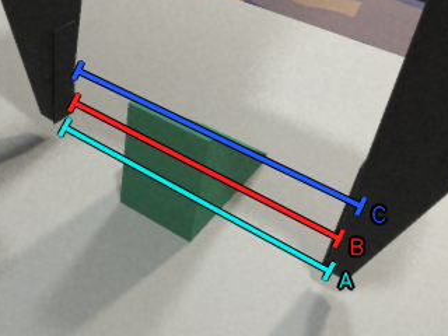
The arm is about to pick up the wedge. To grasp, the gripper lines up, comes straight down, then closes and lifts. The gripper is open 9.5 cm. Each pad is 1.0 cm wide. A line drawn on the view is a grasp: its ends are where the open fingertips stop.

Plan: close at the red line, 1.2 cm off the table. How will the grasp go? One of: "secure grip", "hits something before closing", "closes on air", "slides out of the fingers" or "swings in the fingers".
secure grip
